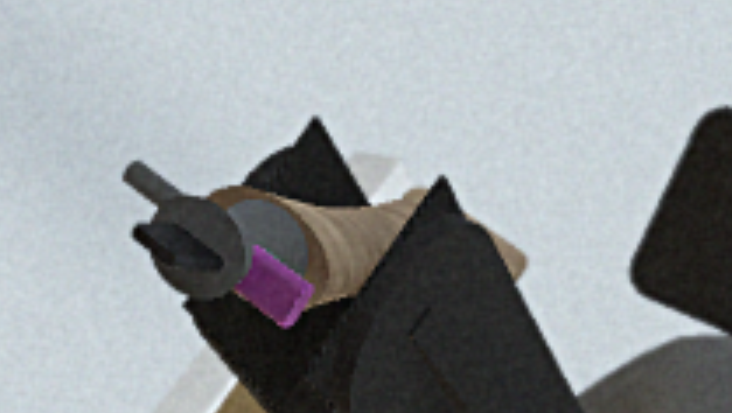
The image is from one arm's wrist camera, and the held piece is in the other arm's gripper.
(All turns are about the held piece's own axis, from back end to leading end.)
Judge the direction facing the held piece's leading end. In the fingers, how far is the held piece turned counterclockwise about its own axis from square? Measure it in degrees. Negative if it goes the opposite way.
-9
